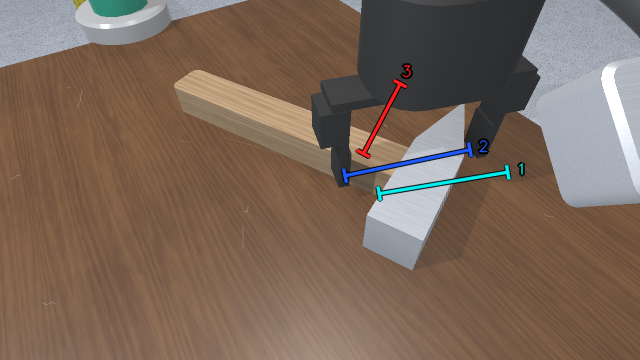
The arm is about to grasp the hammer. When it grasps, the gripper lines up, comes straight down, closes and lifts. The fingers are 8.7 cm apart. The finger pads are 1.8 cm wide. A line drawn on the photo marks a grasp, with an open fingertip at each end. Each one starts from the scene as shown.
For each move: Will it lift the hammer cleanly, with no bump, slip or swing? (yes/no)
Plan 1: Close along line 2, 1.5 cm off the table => no
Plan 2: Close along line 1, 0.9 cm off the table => no
